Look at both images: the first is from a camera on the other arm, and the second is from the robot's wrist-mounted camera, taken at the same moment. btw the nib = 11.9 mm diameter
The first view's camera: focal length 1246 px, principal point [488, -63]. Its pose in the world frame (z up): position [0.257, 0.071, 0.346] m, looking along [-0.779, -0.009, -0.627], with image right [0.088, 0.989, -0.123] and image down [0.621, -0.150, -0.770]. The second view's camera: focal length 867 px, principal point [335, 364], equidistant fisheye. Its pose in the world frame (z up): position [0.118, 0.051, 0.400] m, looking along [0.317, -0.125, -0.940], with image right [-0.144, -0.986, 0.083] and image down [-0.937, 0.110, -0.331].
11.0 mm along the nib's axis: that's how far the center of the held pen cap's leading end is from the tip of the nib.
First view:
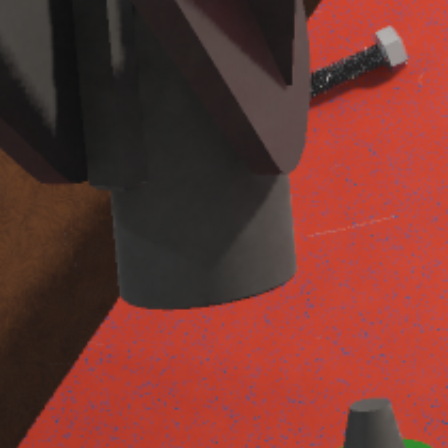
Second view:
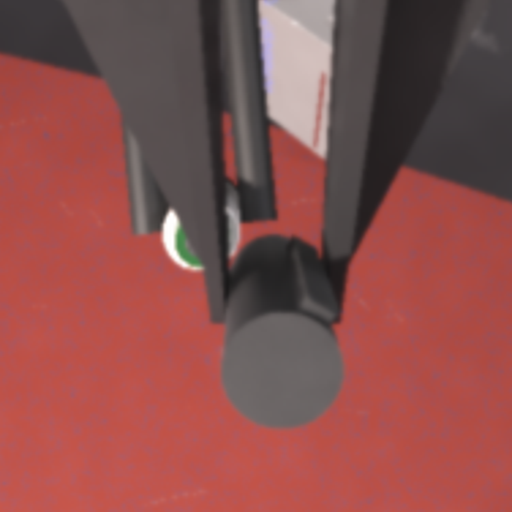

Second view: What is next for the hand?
Swing the held pen cap's back end 3° to the far side, pivoting on its leading end. Move the held pen cap 14.4 mm left and 1.6 mm to the near side. Then guide it straight on.
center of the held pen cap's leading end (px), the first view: [210, 283]
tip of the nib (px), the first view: [369, 404]
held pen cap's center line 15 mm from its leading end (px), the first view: [195, 119]
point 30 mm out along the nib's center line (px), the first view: [341, 62]
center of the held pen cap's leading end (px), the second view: [272, 275]
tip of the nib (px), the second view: [198, 248]
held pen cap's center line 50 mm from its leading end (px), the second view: [281, 364]
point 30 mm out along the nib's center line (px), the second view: [189, 295]
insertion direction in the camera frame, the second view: [-0.10, -0.38, 0.92]
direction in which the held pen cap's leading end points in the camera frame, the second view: [-0.09, -0.33, 0.94]
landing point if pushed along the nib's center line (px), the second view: [271, 259]
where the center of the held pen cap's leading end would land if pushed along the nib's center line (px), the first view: [219, 405]
